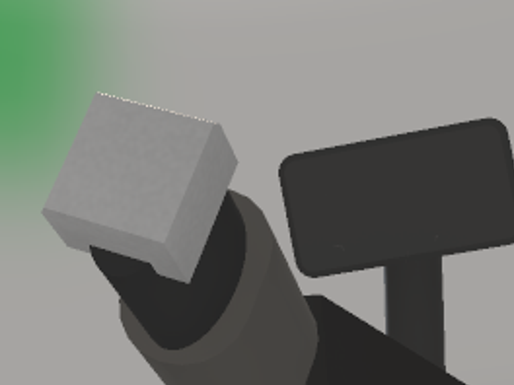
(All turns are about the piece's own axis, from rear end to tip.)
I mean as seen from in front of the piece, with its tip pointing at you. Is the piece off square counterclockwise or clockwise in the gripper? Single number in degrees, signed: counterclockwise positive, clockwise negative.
-24
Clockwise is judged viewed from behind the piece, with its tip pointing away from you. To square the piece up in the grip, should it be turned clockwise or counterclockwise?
Clockwise
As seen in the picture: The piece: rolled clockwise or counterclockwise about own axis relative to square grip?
Clockwise
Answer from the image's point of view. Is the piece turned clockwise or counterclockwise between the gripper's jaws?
Clockwise
